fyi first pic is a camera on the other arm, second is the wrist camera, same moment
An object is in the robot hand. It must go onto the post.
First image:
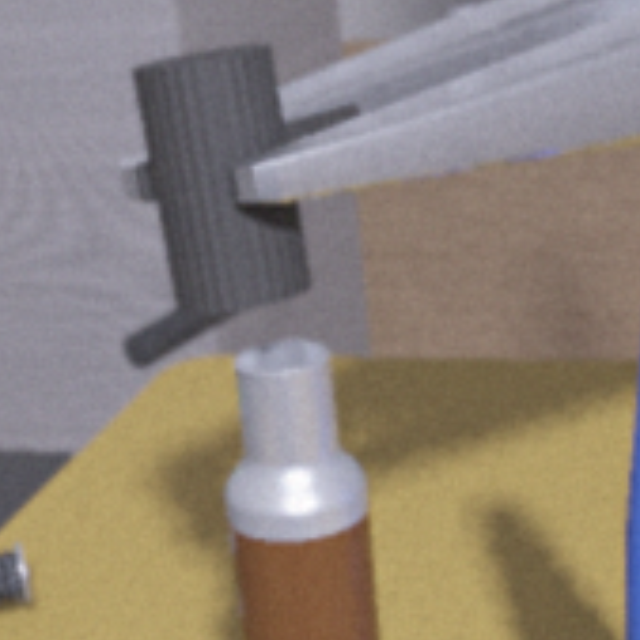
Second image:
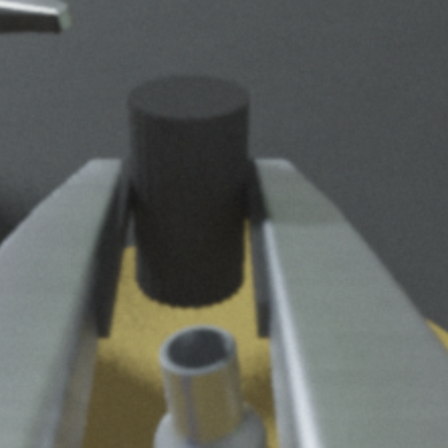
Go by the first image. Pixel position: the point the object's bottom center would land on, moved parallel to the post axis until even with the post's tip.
(252, 368)
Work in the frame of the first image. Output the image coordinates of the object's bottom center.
(244, 295)
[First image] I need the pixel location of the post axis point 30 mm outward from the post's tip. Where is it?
(257, 130)
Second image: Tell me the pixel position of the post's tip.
(198, 348)
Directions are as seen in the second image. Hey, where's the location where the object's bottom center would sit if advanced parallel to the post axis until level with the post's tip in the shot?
(197, 328)
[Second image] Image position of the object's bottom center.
(190, 277)
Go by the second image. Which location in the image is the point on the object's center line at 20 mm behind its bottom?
(189, 163)
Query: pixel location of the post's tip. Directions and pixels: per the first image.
(281, 356)
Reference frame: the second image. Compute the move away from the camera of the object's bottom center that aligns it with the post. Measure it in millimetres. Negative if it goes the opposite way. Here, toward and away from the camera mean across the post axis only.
-5.2
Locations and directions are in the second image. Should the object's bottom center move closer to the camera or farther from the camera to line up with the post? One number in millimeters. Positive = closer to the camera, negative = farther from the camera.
5.2
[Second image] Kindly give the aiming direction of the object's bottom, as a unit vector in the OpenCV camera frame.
[0.00, 0.90, 0.44]
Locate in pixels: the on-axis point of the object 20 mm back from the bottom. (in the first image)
(216, 140)
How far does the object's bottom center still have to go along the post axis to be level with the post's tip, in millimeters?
9.9 mm
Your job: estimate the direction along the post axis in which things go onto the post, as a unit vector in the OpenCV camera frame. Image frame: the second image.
[0.11, 0.90, 0.43]
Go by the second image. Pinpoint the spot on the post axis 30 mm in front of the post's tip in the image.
(174, 178)
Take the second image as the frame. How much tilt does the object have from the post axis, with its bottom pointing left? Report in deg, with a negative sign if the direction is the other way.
6
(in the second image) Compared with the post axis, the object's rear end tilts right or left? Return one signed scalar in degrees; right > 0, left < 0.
6
